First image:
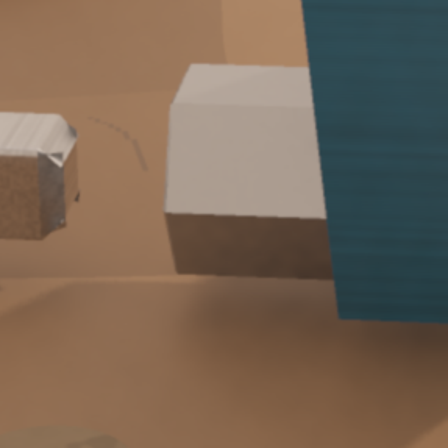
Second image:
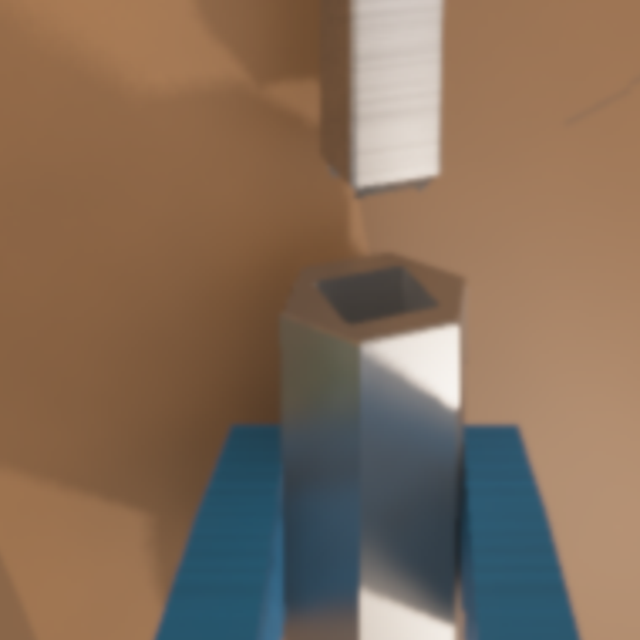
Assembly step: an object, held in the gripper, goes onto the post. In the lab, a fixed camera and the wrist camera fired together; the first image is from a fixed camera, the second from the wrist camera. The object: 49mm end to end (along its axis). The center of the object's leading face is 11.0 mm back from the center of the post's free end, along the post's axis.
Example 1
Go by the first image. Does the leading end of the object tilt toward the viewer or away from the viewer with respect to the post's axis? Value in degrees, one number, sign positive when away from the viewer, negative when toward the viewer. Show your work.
If it were straight, the object would be seen about 80° from end-on
It's seen about 80° from end-on
Its back end leans 80 - 80 = 0°
So: 0
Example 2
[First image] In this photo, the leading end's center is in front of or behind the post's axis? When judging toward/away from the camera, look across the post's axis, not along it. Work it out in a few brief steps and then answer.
The first image: leading end at (181, 167), post at (71, 177)
The second image: leading end at (376, 294), post at (379, 181)
Let g be the gap along the axis, d the offset away from the first image's camera, and s the offset downward in the first image
s ≈ -1.3 mm
In the first image it looks 10.3 mm out along the axis: 0.98 g + 0.22 d = 10.3
In the second image it looks -0.2 mm across the axis (right is positive): 0.69 d - 0.72 s = -0.2
Solving: g = 10.9 mm, d = -1.6 mm
So: in front
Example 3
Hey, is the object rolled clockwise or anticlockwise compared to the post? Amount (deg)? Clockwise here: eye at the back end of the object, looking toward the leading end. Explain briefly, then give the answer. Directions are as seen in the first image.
Across its leading end, its midline runs from (179, 82) to (184, 250)
Matched to the post, that would run from (179, 82) to (184, 250)
So it's rolled about 0°
So: 0°
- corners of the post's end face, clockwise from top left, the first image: (78, 124), (81, 197), (63, 231), (60, 156)
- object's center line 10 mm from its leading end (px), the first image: (286, 171)
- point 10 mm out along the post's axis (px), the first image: (174, 181)
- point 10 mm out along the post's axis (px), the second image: (378, 275)
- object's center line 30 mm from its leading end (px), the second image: (375, 561)
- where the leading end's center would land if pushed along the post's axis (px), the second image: (376, 190)
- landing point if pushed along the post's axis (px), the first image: (67, 163)
